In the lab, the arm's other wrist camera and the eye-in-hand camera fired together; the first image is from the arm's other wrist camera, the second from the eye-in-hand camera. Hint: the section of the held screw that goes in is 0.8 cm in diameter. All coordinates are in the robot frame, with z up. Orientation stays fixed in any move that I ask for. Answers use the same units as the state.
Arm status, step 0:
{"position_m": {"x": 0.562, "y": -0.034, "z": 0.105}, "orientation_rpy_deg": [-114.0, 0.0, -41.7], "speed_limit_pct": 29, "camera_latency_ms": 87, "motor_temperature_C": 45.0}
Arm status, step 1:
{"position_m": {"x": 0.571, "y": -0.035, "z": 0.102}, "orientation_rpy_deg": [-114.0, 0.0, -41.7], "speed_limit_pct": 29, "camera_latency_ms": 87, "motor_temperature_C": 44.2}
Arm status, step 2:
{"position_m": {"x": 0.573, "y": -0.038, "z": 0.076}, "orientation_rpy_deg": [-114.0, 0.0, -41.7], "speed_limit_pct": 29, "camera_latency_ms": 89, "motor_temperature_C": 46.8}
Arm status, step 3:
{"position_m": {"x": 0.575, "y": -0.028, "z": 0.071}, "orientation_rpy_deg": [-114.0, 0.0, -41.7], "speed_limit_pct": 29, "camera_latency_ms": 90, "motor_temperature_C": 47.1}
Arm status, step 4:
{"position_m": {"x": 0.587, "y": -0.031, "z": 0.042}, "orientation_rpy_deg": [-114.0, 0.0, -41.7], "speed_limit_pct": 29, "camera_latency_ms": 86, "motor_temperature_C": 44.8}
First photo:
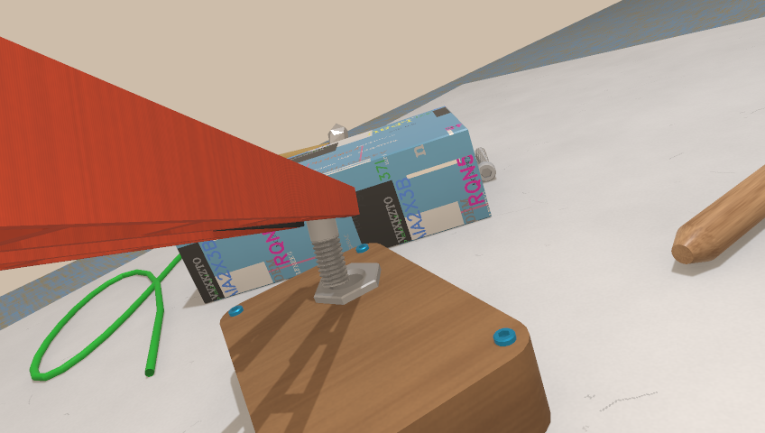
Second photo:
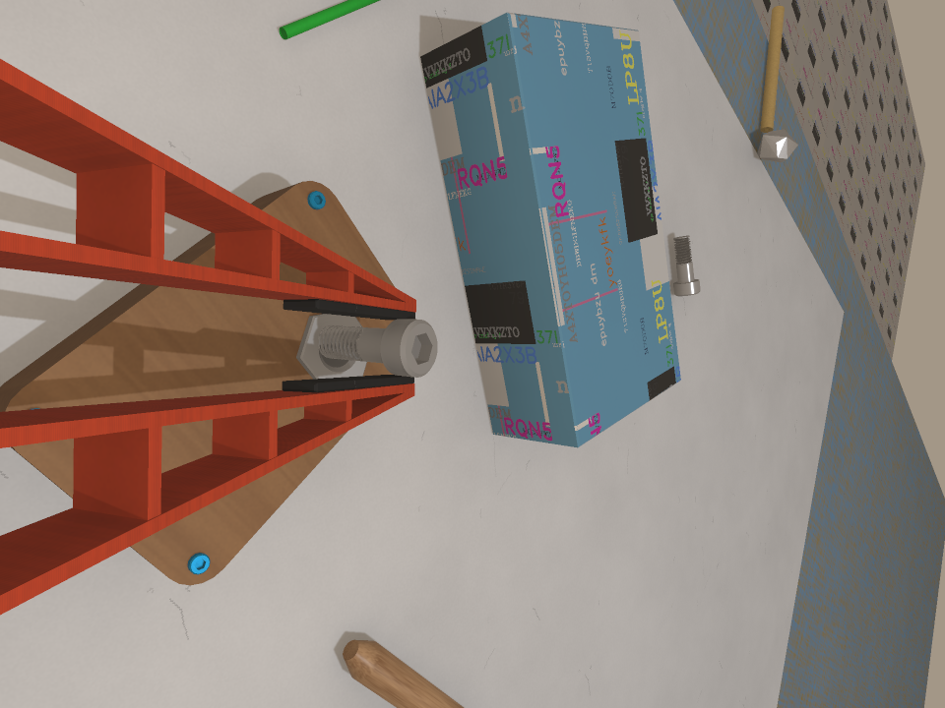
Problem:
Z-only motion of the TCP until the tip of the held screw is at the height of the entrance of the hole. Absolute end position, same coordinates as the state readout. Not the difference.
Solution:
{"x": 0.587, "y": -0.031, "z": 0.041}
